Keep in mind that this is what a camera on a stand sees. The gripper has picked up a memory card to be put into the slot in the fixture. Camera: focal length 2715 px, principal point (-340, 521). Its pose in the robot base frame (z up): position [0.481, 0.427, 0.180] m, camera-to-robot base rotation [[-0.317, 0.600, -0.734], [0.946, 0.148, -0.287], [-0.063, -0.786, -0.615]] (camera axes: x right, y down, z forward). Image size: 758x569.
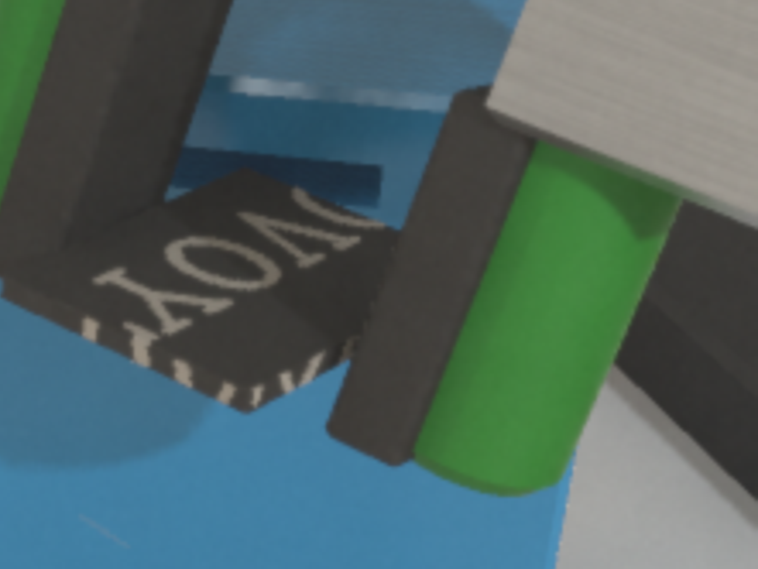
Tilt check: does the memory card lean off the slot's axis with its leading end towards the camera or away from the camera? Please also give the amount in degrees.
5° away

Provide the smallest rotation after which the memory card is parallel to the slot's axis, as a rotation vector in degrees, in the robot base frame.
[0, 8, 29]

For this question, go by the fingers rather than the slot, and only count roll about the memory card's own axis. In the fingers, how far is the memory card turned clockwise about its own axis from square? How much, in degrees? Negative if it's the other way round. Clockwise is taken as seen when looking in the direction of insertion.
-5

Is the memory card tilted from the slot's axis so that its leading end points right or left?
Right

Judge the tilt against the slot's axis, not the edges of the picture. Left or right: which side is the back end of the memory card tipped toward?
Left

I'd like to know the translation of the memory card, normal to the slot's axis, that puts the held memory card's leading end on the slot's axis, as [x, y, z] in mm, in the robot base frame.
[0.2, -12.2, -0.4]

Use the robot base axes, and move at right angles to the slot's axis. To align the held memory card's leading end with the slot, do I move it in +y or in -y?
-y

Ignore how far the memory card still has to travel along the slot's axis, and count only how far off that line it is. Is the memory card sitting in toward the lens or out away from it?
in

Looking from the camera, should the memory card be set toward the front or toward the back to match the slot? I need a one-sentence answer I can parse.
It should be set toward the back.

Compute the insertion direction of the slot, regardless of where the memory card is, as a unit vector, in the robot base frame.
[-1.00, -0.02, 0.00]

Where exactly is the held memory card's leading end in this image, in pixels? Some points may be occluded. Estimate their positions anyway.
(361, 225)

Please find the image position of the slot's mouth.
(225, 171)

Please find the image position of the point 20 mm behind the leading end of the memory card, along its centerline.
(215, 296)

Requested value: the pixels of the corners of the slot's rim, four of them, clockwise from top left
(76, 135), (383, 165), (378, 208), (74, 177)

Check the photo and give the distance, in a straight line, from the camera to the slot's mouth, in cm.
24.2 cm

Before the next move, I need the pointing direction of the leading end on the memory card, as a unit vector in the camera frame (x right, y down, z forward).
[0.73, -0.35, 0.59]

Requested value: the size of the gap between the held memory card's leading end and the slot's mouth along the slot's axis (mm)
7.0

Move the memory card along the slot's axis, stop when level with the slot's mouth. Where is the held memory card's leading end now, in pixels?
(370, 182)

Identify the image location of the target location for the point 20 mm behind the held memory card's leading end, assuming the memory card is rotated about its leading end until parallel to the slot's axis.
(333, 359)
